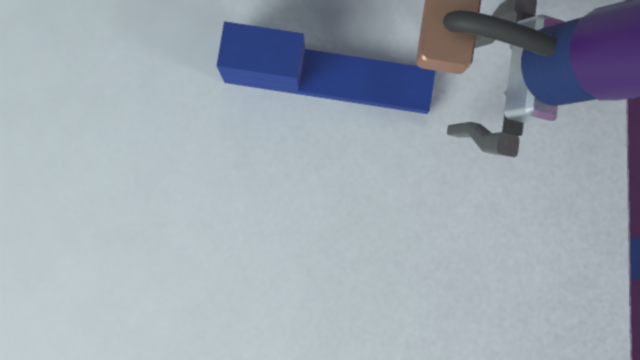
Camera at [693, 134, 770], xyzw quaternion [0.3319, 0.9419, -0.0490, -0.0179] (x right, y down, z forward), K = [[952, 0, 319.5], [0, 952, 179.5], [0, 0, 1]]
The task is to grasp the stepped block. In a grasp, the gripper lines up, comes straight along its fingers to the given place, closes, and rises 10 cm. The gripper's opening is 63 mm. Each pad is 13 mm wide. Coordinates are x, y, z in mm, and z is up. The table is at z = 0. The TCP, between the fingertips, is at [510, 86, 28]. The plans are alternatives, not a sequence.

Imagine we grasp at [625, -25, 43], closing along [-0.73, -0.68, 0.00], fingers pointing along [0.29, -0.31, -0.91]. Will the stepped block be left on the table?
No.

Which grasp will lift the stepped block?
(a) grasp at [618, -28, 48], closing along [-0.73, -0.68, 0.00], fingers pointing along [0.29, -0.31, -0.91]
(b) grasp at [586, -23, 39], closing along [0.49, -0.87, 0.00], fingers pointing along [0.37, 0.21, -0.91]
(a)

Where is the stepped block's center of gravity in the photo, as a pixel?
[293, 65]
